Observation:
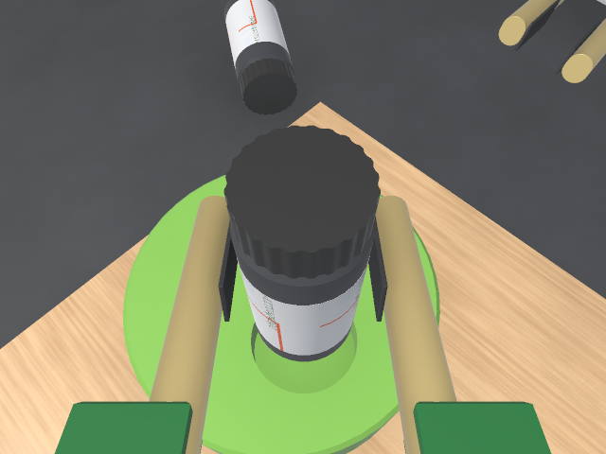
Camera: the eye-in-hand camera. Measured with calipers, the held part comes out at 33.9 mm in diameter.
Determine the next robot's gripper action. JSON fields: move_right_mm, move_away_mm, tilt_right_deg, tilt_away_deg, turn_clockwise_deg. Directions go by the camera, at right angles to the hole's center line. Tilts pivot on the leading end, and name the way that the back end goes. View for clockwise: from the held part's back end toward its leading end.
{"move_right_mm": -0.3, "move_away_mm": -3.1, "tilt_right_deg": 0, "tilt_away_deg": 0, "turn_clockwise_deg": 0}
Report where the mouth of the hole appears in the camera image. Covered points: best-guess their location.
x=304, y=338
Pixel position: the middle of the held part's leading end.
x=304, y=314
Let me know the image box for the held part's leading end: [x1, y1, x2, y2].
[261, 275, 346, 357]
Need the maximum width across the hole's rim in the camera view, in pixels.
106
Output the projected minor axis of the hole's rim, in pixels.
104
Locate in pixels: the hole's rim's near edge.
x=305, y=393
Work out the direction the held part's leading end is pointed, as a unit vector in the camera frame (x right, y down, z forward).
[0.01, 0.51, 0.86]
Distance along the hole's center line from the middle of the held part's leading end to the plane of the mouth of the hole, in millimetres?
17.8 mm
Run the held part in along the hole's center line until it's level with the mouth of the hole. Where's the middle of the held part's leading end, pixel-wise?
x=304, y=330
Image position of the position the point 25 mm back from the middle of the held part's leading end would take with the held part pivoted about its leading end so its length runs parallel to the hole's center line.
x=303, y=286
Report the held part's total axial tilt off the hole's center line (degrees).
0
